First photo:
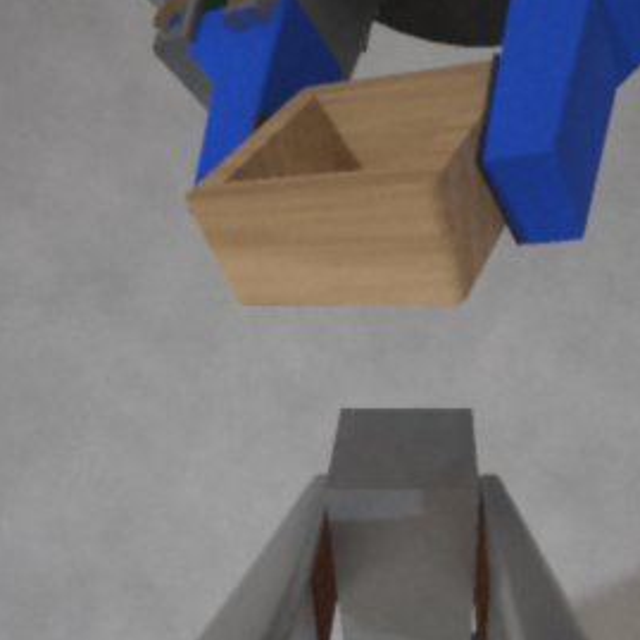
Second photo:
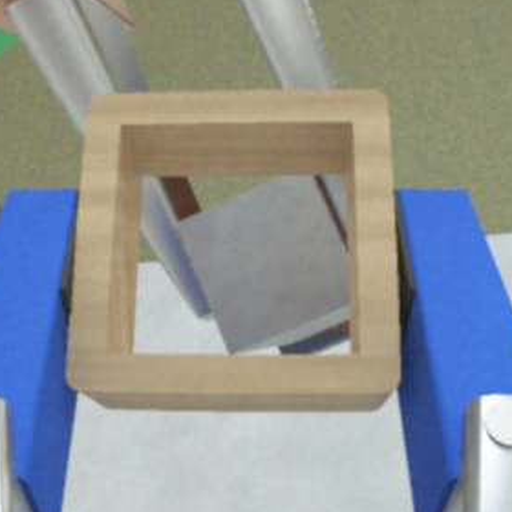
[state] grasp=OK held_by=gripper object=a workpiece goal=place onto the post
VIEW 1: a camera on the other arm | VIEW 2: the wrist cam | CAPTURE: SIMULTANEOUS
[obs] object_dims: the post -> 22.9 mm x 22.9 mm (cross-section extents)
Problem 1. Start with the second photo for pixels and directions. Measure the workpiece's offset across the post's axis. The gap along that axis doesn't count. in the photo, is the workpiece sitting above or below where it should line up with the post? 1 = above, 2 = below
2
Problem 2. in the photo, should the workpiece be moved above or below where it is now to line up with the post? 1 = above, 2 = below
1
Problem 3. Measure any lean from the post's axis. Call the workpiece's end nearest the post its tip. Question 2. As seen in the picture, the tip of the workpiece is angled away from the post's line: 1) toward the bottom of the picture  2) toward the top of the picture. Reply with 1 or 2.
1
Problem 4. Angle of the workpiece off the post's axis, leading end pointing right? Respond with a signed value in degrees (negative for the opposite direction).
-9
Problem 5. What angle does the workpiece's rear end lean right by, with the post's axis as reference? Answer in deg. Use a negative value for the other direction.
9
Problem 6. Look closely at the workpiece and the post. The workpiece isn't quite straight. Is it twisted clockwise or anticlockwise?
clockwise
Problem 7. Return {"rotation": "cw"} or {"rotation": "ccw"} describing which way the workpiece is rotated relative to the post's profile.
{"rotation": "cw"}
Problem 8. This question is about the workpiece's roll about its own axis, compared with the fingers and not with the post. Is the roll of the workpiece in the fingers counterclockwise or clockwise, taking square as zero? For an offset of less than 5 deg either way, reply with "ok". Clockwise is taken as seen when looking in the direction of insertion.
ok
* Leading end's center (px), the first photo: (389, 236)
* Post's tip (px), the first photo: (404, 445)
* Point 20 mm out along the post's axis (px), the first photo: (401, 329)
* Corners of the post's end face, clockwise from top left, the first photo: (340, 407), (472, 407), (479, 489), (324, 489)
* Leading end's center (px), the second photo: (242, 273)
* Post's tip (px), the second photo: (267, 260)
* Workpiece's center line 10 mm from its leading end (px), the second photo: (236, 247)
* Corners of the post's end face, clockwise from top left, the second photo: (176, 223), (305, 164), (363, 298), (228, 355)
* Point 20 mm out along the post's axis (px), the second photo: (238, 250)
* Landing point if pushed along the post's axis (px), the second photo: (287, 283)
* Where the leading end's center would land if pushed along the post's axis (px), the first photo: (396, 429)
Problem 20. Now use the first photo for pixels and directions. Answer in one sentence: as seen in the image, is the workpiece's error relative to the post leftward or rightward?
Its error is leftward.
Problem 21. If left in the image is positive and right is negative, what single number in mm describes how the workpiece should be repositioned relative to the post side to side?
-1 mm
